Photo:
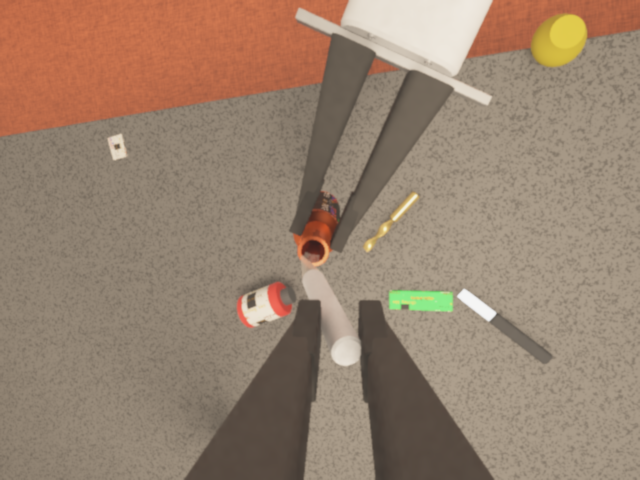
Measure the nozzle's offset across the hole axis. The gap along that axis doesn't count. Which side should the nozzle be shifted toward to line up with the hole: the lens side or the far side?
the lens side
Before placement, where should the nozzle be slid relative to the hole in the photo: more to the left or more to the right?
It should be slid more to the right.
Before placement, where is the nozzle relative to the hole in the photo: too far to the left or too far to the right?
It's too far to the left.
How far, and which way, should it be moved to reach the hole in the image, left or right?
6 mm right
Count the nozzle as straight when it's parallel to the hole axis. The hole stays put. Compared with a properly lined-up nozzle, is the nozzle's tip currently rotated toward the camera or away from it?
The tip is rotated 3° away from the camera.
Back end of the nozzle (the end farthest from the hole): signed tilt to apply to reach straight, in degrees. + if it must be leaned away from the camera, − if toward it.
3°
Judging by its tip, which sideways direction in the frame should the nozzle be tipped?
Right
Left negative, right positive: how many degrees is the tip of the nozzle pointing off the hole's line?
-13°
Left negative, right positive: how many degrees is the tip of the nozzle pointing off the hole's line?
-13°
